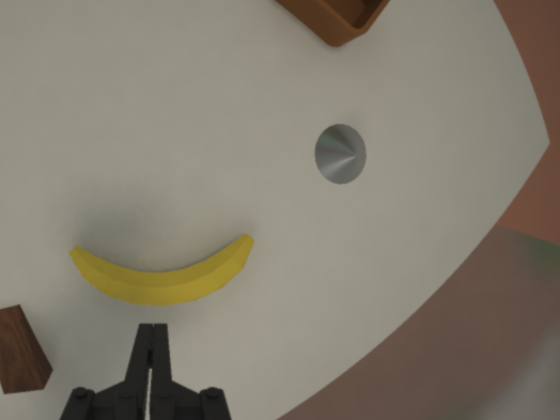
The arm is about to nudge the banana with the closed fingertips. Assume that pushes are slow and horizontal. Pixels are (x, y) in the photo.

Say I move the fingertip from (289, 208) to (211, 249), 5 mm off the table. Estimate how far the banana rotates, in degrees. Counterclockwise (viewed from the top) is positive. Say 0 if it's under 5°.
0
